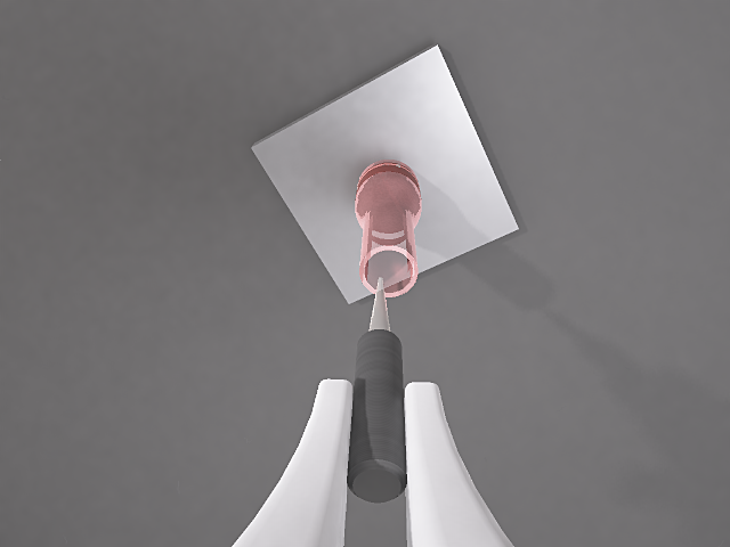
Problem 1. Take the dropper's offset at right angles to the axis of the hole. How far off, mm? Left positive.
2.0 mm
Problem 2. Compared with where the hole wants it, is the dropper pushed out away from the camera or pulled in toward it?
Pushed out
